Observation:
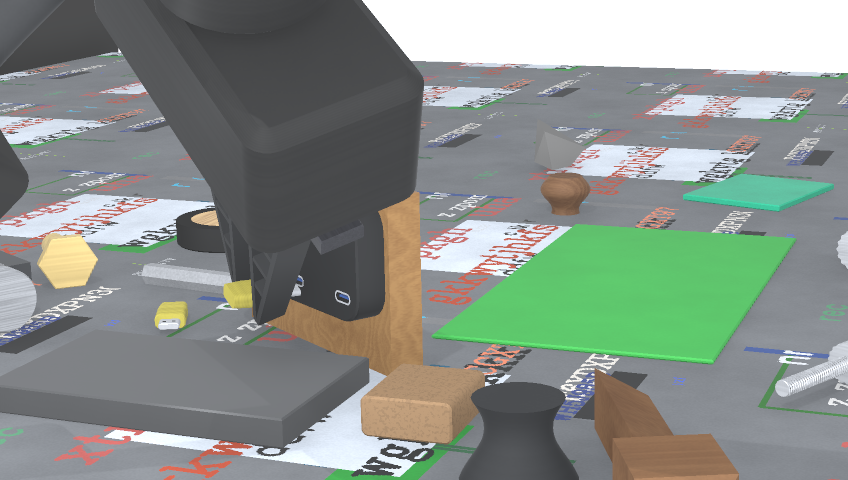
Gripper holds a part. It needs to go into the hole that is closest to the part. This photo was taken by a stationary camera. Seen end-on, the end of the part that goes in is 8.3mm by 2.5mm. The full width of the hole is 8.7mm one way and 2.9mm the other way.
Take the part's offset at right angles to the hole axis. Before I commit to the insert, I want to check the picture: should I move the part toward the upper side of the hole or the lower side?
Move it toward the upper side in the picture.
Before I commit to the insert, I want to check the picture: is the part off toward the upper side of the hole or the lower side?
It's off toward the lower side in the picture.
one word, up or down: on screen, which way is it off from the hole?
down
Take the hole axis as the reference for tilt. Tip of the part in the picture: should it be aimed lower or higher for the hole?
higher
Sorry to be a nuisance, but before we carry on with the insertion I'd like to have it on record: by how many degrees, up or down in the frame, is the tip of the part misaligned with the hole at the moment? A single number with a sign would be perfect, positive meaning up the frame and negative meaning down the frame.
-4°
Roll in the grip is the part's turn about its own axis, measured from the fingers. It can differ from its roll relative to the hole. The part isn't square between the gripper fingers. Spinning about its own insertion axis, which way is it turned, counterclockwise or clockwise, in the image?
counterclockwise
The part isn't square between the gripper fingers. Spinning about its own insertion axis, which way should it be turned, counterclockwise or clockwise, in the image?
clockwise
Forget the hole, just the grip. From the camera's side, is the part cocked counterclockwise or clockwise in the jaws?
counterclockwise
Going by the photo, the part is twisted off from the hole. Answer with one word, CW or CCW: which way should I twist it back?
CCW
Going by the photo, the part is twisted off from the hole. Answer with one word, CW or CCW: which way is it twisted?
CW
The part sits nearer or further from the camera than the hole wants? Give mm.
Nearer, 1 mm.
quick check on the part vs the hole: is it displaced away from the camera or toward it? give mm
toward the camera, 1 mm
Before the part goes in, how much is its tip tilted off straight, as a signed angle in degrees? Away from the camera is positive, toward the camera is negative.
-6°
